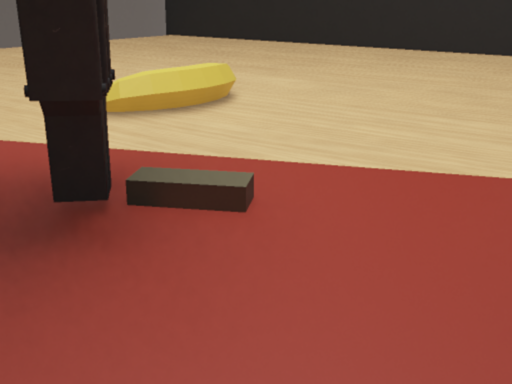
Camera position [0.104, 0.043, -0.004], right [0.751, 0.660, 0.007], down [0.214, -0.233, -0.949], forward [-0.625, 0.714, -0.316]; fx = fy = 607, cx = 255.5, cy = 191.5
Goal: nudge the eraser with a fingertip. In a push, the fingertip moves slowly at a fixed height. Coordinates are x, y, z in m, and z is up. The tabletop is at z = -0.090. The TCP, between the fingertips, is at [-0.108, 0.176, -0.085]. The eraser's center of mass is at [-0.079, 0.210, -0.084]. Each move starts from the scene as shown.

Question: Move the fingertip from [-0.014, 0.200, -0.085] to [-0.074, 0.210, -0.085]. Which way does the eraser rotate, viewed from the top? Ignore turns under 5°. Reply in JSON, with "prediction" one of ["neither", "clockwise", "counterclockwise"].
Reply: {"prediction": "counterclockwise"}

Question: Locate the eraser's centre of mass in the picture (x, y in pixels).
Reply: [191, 188]

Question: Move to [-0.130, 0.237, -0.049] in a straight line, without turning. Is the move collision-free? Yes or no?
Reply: Yes

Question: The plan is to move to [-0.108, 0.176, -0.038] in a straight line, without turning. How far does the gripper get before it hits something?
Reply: All the way

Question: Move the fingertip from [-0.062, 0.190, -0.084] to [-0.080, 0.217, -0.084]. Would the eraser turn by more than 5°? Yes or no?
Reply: Yes

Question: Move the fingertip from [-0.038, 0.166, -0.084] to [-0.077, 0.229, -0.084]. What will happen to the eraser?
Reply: It slides, and turns counterclockwise by about 45° (seen from above).

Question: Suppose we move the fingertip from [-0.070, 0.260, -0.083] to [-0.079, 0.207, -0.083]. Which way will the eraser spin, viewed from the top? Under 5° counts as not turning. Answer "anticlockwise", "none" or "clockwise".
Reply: clockwise

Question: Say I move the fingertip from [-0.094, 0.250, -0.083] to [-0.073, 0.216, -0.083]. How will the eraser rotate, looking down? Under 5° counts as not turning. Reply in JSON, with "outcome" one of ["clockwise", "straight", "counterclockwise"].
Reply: {"outcome": "clockwise"}

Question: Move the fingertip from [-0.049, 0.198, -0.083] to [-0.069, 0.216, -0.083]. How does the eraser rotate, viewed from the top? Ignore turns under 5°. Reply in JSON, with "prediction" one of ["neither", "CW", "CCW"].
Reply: {"prediction": "CCW"}

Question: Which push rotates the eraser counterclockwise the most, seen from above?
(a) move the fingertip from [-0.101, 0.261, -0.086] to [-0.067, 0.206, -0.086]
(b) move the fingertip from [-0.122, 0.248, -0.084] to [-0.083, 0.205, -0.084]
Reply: (b)

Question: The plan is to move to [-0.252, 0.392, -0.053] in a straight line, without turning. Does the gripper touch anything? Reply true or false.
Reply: false

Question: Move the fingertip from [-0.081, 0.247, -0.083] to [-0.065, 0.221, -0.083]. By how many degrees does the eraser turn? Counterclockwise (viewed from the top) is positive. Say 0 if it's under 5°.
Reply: -37

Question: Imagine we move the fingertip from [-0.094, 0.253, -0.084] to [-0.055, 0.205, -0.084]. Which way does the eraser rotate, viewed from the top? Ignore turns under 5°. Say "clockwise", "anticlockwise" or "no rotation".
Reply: clockwise
